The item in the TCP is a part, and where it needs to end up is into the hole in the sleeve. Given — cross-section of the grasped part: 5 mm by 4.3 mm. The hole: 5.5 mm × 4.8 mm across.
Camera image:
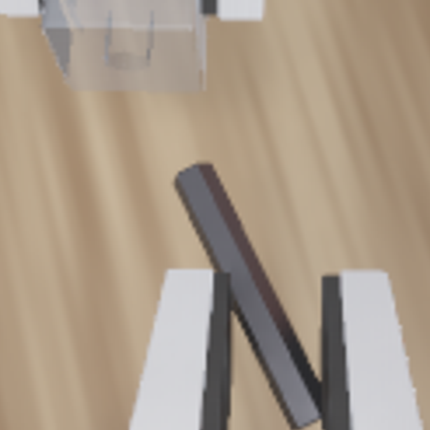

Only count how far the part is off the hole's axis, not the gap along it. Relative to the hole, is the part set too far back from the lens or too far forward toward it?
Too far back from the lens, 3 mm.
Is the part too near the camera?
No
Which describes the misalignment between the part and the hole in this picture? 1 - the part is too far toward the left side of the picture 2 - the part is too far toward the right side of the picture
2
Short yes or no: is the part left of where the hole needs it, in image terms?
No
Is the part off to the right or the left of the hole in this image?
The right
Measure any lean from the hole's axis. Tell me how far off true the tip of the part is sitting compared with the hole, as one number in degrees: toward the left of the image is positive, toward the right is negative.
28.2°
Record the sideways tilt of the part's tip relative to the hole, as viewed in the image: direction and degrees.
Left, 28.2°
